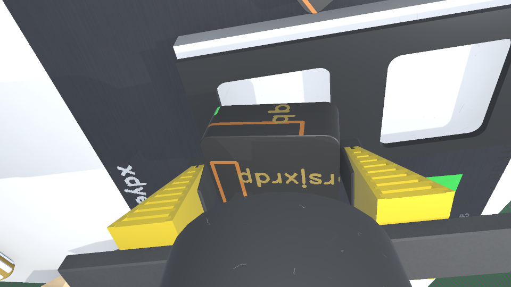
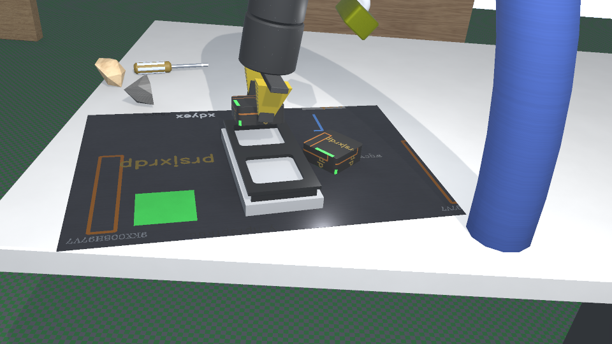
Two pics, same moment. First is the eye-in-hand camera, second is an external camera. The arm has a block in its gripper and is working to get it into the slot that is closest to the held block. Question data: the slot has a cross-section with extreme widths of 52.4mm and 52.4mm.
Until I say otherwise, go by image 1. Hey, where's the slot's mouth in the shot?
(278, 122)
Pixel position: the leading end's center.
(279, 151)
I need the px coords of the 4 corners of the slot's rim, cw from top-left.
(213, 84), (331, 66), (332, 154), (237, 166)
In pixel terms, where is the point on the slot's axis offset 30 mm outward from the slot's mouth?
(282, 164)
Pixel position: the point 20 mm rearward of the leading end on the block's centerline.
(273, 184)
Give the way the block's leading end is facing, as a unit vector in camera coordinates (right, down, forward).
[0.17, -0.65, 0.74]
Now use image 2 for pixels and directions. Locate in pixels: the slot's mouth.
(258, 133)
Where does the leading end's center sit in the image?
(257, 118)
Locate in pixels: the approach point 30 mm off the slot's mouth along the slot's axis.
(259, 109)
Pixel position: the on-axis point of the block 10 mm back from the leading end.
(257, 109)
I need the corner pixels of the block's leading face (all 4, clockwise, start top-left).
(231, 113), (274, 111), (284, 123), (238, 126)
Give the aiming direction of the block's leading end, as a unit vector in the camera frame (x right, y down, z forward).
[-0.03, 0.93, 0.37]
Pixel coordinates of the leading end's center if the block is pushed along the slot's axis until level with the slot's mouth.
(256, 133)
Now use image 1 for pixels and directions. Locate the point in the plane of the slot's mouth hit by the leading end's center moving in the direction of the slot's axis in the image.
(277, 126)
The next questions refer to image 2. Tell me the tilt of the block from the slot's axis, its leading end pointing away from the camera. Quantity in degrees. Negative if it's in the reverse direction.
-10
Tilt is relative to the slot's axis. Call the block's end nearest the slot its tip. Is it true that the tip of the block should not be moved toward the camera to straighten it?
Yes
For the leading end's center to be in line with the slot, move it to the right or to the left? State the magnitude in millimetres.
Right, 2.3 mm
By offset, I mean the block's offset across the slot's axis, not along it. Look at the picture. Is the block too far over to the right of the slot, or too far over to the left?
left
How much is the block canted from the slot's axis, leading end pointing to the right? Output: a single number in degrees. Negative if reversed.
2
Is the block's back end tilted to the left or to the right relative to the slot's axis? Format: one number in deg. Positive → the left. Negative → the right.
2
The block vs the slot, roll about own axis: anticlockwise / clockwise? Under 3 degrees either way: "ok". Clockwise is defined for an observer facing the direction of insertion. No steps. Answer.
ok
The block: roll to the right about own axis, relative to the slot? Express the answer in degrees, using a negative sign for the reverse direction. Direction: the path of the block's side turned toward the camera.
-1
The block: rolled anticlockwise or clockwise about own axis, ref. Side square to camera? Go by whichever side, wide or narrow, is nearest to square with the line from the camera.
Anticlockwise
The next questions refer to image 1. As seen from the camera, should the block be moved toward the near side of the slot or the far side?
near
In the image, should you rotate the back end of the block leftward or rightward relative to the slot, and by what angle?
Rightward, 10°
